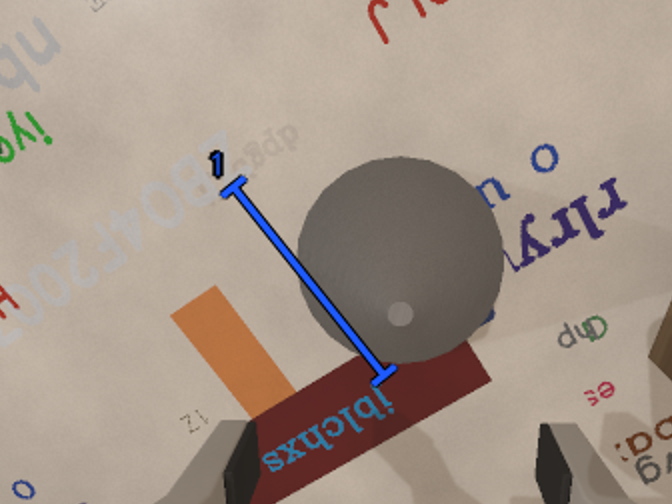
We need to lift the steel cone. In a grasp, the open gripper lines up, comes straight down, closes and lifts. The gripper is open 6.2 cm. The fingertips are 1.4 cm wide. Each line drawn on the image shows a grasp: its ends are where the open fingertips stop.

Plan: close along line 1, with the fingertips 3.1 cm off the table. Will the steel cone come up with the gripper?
No.
